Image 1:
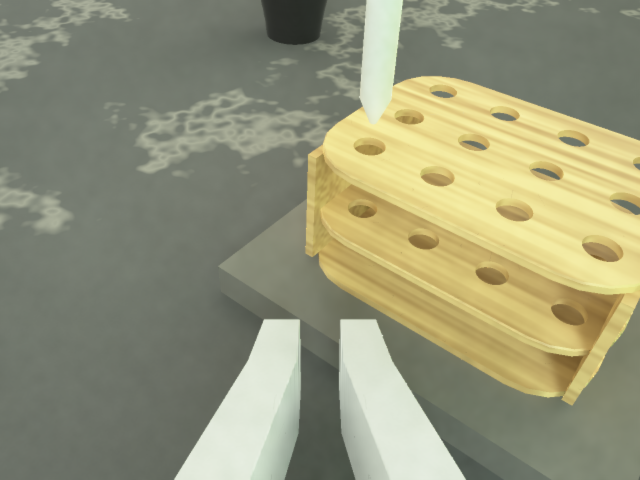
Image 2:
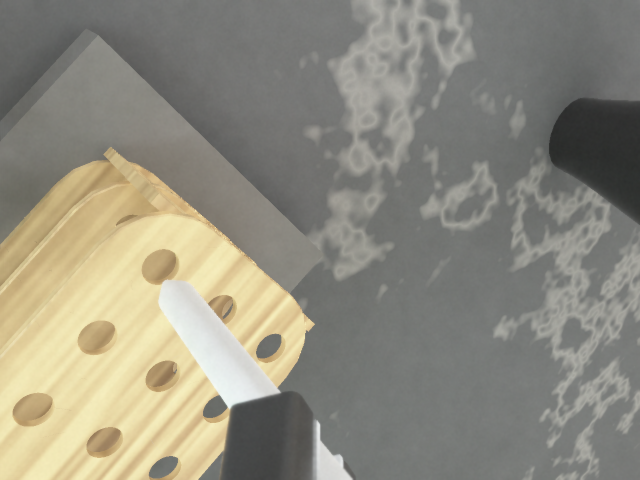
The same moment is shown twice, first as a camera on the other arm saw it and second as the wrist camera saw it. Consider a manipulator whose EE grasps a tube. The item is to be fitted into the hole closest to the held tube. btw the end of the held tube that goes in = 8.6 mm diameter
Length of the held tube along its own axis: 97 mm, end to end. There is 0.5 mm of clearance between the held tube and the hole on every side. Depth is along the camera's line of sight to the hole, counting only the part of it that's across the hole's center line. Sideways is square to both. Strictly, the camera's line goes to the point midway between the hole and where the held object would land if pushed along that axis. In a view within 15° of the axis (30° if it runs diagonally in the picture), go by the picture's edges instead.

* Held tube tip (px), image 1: (373, 122)
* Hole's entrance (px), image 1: (369, 146)
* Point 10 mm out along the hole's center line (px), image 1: (373, 116)
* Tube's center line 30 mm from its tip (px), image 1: (383, 16)
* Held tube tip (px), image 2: (166, 283)
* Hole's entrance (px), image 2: (160, 267)
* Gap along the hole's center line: 9.2 mm
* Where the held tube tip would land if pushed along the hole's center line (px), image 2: (153, 267)
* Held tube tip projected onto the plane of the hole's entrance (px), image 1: (370, 149)
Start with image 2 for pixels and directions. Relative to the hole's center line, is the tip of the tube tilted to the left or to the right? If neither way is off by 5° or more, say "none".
none
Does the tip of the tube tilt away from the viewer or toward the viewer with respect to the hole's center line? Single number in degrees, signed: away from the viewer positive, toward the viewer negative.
2
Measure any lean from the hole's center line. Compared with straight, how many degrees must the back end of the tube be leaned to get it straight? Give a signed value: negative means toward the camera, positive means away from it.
+2°
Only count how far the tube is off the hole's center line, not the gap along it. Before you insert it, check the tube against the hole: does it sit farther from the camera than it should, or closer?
Closer
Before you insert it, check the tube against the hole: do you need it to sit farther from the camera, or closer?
Farther
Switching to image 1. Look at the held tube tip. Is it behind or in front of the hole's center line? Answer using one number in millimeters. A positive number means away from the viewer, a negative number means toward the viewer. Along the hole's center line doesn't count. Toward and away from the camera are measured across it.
-1.8
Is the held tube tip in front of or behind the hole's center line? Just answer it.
In front
